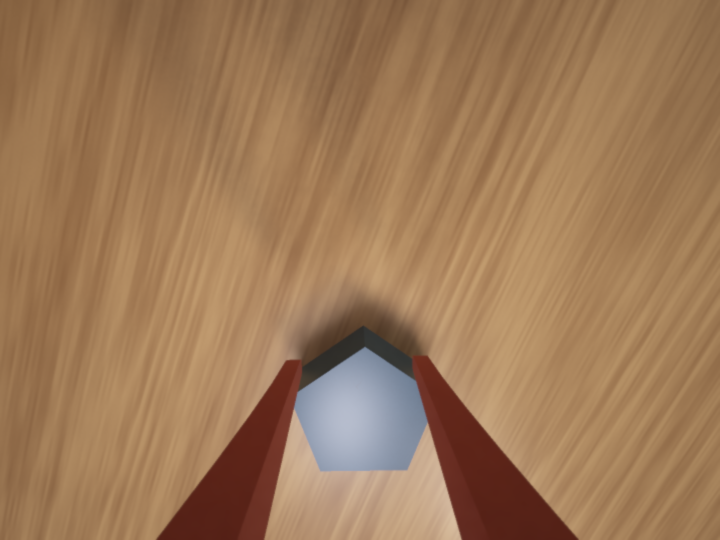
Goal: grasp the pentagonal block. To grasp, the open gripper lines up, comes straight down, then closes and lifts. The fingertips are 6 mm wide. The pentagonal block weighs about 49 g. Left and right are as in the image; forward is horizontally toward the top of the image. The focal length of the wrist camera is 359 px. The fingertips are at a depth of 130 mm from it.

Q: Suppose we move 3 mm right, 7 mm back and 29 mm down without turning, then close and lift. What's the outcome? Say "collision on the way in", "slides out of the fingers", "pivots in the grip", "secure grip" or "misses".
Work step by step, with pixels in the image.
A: Open fingertips: [316, 347] and [407, 344]
Their height above the table: 6 mm
Way in: clear.
The fingers overlap it by 16 mm from their tips.
They meet a corner or a slope.
That's too steep for friction to hold.
Answer: slides out of the fingers

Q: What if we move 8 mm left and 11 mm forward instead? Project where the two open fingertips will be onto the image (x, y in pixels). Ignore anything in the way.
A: [278, 336] and [392, 332]

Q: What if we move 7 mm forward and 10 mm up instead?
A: [296, 360] and [418, 356]

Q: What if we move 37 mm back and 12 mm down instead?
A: [309, 432] and [404, 428]
